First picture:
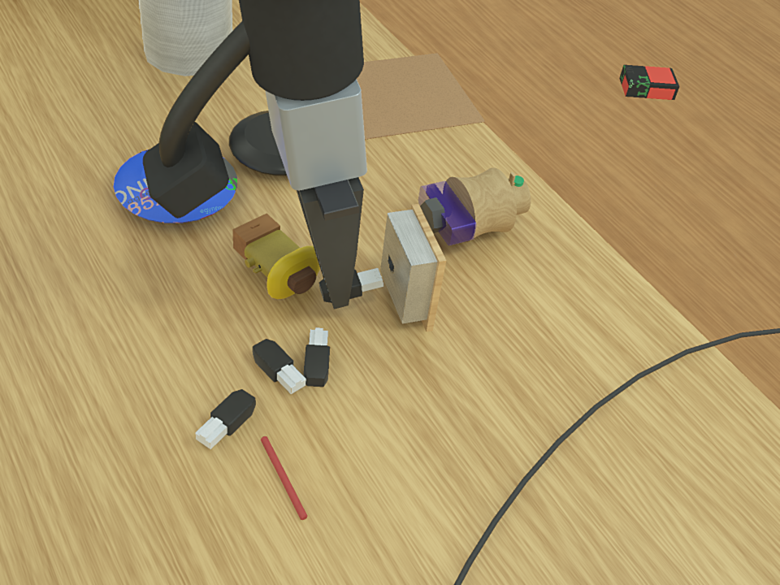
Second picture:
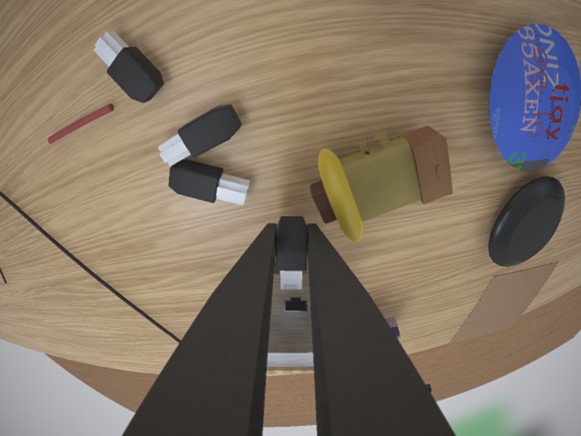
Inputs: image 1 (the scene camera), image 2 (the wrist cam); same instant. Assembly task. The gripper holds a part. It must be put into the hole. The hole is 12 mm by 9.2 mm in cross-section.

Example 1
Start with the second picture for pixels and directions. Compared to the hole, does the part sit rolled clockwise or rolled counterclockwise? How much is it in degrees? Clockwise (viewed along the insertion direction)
0.6° clockwise
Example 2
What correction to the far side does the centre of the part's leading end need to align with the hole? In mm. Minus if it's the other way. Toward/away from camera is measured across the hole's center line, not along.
-8.6
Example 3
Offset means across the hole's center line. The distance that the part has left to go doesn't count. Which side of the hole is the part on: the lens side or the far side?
the far side
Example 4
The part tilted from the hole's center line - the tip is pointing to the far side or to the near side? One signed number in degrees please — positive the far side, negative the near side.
-8.2
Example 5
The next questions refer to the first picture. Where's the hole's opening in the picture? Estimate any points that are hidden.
[391, 263]
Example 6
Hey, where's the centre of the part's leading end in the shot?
[380, 277]
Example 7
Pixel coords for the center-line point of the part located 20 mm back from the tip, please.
[352, 284]
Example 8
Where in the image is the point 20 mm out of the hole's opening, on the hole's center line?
[362, 268]
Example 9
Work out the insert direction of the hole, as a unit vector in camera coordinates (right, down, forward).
[0.95, -0.15, 0.27]
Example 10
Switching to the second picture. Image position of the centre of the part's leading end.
[291, 285]
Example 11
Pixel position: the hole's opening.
[295, 305]
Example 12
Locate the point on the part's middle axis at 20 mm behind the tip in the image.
[291, 256]
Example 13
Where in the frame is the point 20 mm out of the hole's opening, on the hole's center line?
[296, 282]
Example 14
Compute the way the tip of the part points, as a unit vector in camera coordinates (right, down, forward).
[-0.02, 0.89, 0.45]
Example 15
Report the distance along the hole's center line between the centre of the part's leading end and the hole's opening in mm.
7.4 mm
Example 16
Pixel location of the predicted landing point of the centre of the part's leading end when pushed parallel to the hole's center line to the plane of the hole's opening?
[291, 293]
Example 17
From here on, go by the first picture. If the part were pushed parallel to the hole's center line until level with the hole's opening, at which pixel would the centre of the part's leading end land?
[391, 275]
